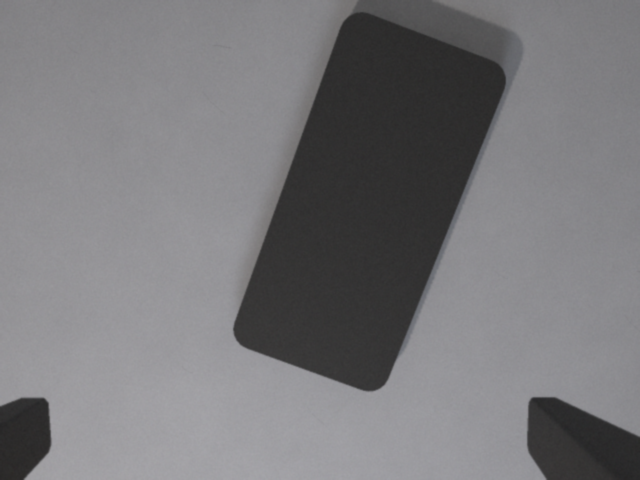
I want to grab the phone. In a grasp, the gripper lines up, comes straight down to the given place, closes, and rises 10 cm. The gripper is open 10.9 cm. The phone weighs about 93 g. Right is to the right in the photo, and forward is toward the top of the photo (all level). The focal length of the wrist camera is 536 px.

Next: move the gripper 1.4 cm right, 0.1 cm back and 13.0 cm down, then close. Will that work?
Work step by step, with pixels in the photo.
Open fingertips: (223, 299) and (455, 298)
Their height above the table: 0.5 cm
Way in: clear.
The fingers overlap it by 0.5 cm from their tips.
Width at the pads: 8.5 cm
Once gripped, the pads press on it about 20° from head-on.
Weight: about 93 g
Center of mass: (364, 209), 4.5 cm horizontally from the middle of where it's gripped
The pads can hold that.
Answer: Yes

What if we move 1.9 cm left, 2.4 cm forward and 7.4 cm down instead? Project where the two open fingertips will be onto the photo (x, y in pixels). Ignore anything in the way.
(99, 266) and (401, 264)

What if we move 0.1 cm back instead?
(50, 428) and (527, 428)
